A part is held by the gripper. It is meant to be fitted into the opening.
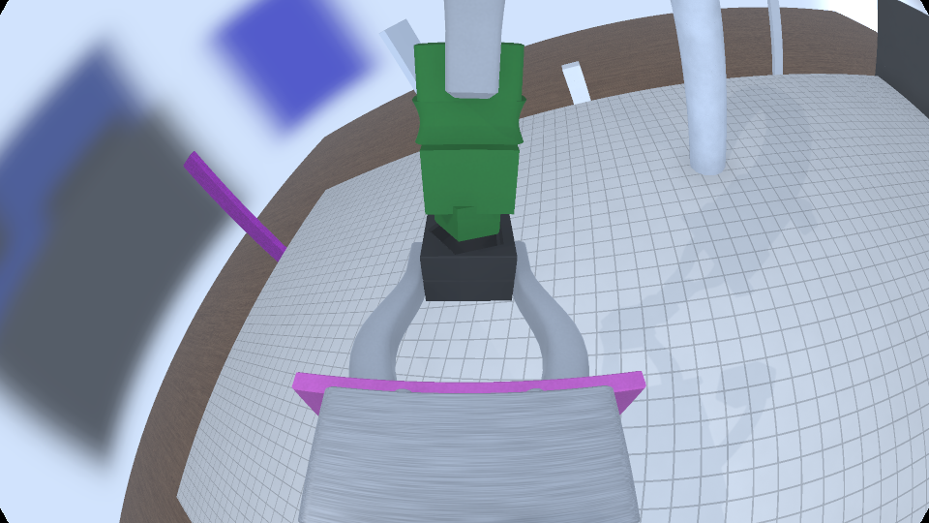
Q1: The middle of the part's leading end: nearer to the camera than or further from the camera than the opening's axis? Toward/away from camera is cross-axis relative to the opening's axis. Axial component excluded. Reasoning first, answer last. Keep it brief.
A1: Tip at [469, 222], opening at [468, 229]
Gap along the axis ≈ 7.2 mm
Pushed straight in, it lands at [469, 238]
Its miss has a component of 8.8 px nearer to the camera
Scale that way ≈ 1.58 px/mm
Offset = 8.8 / 1.58 = 5.6 mm
=> Nearer
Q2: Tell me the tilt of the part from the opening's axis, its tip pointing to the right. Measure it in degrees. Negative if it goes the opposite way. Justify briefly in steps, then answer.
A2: Tip at [469, 222]
30 mm back along its center line: [469, 143]
If it were straight, that would be at [469, 143]
The difference has a component of 0.3 px to the right
At about 3.24 px/mm, that's 0.3 / 3.24 = 0.1 mm
Its rear end leans asin(0.1 / 30) = 0° that way
=> 0
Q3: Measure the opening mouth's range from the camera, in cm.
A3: 12.6 cm
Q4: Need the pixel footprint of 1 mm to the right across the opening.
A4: 2.6
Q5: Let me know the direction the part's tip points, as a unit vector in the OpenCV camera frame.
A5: [0.01, 0.75, 0.66]
